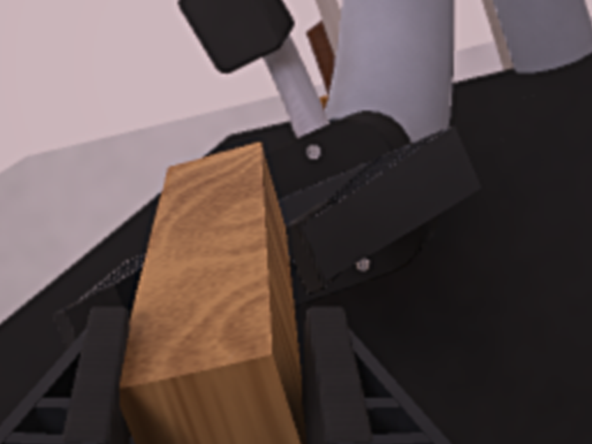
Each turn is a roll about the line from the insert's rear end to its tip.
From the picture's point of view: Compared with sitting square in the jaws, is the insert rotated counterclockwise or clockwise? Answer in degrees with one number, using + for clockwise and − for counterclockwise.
-16
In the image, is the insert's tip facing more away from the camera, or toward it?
away
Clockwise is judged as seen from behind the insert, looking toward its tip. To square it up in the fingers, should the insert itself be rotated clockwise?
yes
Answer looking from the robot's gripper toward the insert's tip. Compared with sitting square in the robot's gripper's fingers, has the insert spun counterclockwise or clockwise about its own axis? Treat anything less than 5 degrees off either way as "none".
counterclockwise
